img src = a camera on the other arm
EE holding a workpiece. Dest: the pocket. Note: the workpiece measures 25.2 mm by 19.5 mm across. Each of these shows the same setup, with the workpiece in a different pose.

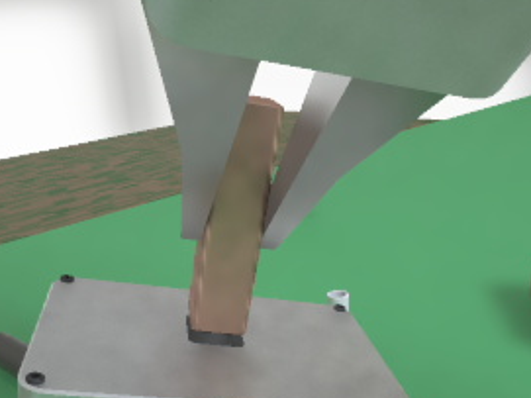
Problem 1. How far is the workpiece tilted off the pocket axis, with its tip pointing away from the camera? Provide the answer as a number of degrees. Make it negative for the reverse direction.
0

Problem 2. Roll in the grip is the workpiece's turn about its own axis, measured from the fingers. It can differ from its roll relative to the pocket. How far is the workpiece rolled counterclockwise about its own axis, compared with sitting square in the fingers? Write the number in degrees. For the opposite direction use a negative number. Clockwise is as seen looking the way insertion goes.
0

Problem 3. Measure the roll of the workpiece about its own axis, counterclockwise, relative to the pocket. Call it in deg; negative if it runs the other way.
0

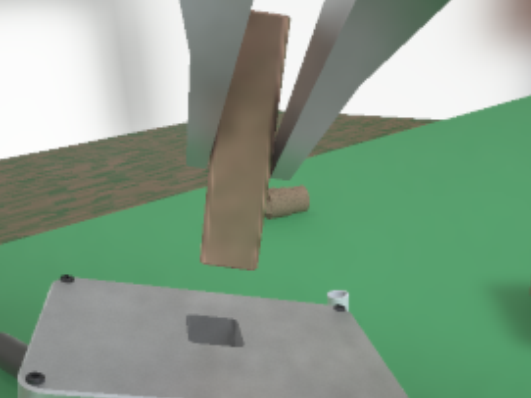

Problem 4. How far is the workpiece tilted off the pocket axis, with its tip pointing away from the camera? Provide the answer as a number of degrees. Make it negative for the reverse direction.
-1

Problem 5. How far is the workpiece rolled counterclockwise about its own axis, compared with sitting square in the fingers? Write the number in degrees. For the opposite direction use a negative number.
-8

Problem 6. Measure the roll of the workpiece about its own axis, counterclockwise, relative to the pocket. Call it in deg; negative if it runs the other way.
-8

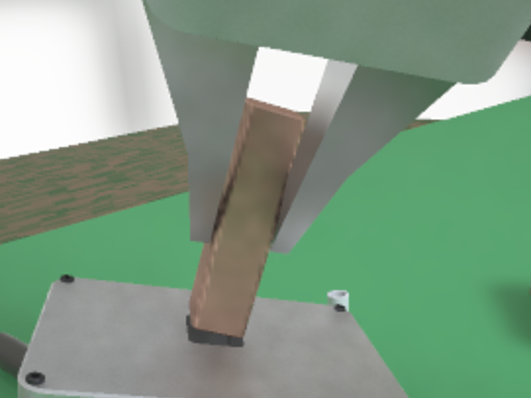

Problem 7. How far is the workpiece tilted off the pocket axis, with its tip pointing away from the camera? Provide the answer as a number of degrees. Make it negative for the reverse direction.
-1

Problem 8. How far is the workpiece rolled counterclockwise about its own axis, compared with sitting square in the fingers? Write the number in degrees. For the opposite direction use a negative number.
+2

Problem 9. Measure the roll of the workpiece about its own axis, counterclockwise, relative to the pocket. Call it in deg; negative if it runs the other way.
0

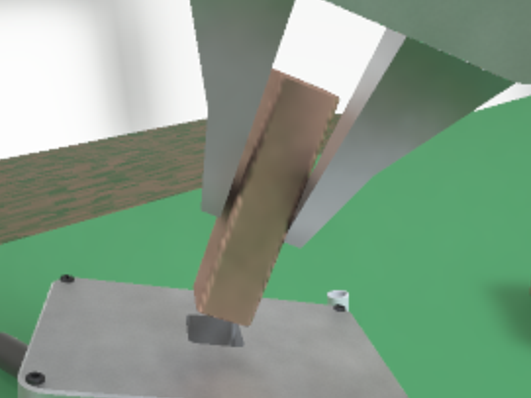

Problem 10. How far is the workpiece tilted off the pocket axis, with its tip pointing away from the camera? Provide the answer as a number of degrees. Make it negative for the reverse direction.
-1

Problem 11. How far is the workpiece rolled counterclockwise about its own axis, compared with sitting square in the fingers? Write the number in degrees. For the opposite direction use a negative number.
+10

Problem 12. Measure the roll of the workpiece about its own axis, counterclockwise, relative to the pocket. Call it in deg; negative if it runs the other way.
0

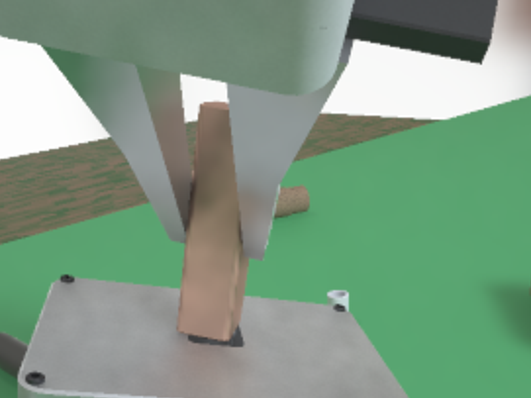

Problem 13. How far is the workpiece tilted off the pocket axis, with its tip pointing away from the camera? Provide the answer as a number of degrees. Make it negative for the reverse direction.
-2

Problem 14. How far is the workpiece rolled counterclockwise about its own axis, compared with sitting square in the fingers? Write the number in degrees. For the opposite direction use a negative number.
0

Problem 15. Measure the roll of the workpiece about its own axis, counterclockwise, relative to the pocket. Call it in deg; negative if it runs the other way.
-18

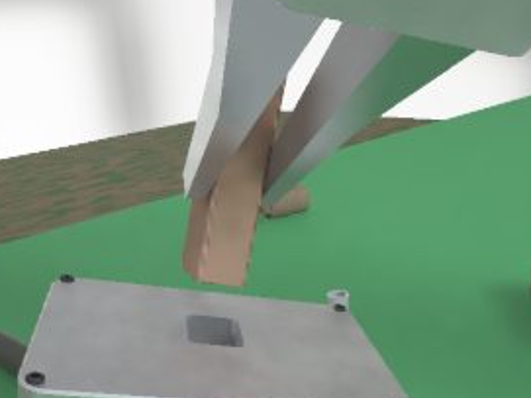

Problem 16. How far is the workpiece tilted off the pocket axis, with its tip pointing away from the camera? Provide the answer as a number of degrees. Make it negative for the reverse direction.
-8

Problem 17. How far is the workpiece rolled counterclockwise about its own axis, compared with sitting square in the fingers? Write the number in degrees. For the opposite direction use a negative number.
0

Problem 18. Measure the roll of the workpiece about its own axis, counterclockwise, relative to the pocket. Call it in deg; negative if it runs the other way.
+12

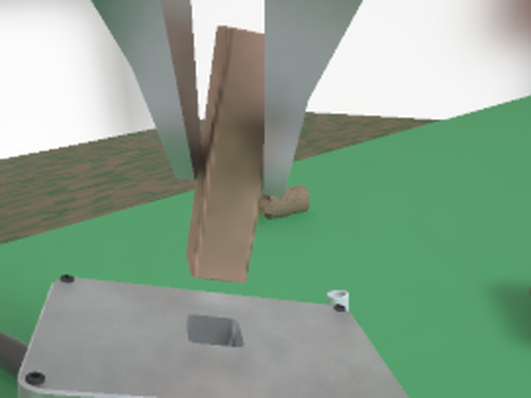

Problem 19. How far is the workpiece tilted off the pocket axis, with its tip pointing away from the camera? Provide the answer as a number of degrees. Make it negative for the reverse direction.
0

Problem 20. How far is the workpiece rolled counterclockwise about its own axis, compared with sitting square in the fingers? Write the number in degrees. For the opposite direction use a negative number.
+18

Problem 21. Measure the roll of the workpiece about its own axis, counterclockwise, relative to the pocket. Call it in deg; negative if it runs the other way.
+2

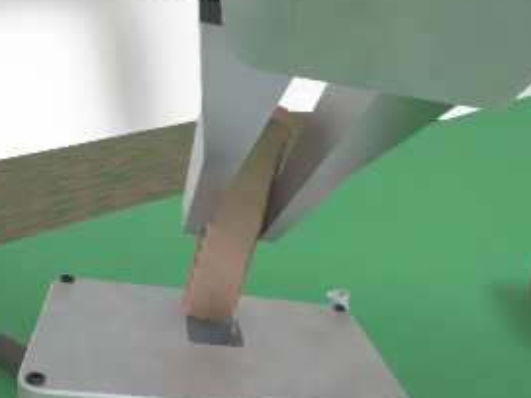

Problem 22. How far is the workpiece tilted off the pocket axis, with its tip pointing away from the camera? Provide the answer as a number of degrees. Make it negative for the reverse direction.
+4

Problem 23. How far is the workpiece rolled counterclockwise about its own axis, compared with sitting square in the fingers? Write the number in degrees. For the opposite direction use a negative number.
-12

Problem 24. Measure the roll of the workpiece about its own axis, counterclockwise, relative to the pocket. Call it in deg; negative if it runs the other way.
-4
